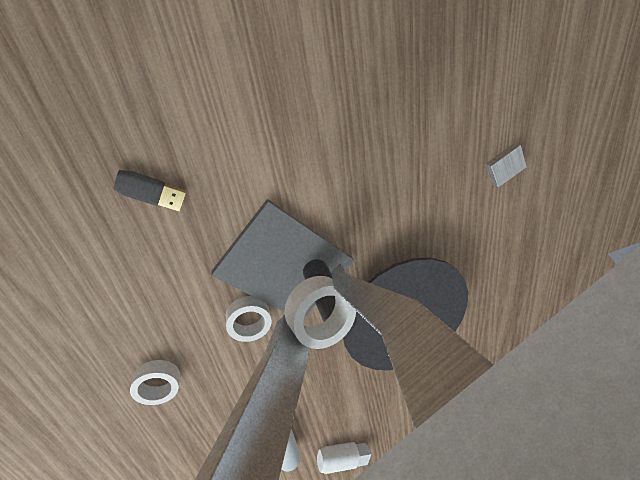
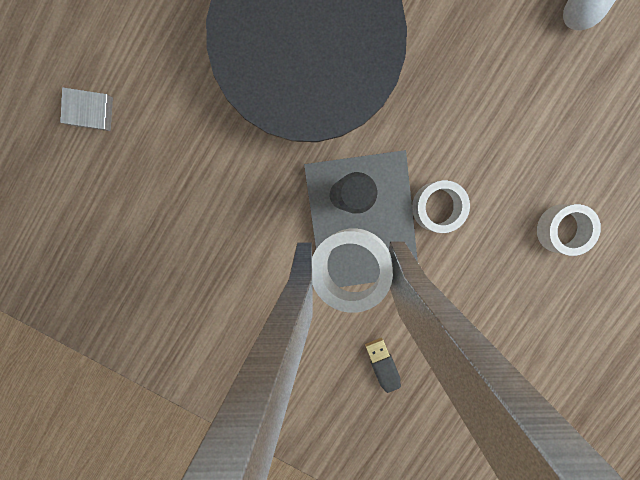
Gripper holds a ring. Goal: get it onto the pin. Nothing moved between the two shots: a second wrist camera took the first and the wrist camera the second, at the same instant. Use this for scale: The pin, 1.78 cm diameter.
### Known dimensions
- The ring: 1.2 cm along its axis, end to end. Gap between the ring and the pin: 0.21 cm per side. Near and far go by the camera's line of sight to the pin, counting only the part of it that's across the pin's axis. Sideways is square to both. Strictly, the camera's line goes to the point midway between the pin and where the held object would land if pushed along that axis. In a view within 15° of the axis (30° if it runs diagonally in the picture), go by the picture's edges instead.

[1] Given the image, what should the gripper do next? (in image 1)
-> Swing the ring's back end 12 degrees left and 5 degrees away from the camera, pivoting on its leading end. Shift the ring 9 mm right and 29 mm away from the camera. Then guide it straight on.
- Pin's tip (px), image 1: (342,325)
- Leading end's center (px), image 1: (315,305)
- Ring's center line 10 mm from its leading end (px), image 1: (324,315)
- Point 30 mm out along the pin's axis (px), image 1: (363,367)
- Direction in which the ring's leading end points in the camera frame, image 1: [-0.42, -0.27, 0.87]
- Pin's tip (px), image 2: (357,192)
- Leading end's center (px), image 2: (353,266)
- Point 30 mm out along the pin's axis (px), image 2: (369,191)
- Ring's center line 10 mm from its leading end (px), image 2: (351,271)
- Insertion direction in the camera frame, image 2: [-0.02, -0.12, 0.99]
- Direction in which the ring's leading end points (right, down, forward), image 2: [0.20, -0.12, 0.97]
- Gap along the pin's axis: 9 mm
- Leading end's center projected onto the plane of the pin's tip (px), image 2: (351,262)
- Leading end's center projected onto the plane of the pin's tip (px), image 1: (310,295)
